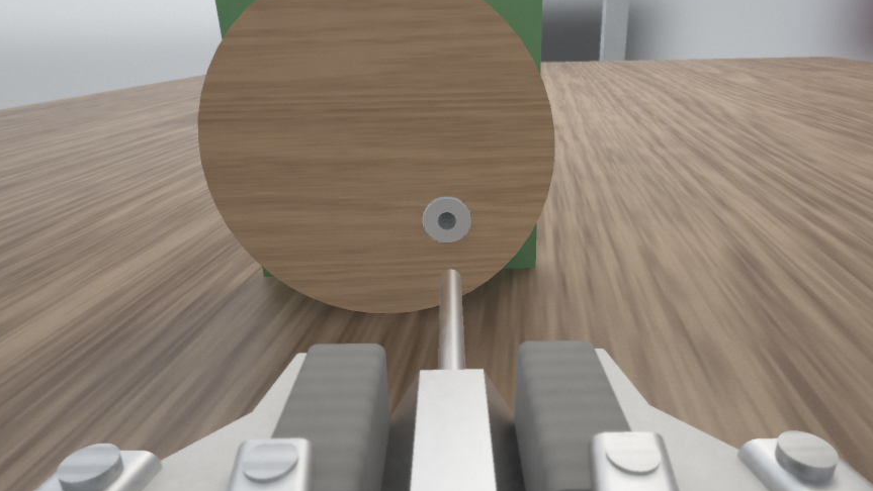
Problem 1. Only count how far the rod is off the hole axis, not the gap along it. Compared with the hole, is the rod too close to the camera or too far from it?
Too close
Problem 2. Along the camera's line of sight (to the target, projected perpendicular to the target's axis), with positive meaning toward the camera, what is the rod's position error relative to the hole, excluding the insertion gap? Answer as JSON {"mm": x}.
{"mm": 2.5}
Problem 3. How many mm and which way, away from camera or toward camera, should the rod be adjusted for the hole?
2.5 mm away from the camera.
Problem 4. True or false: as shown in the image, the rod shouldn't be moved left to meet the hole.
False
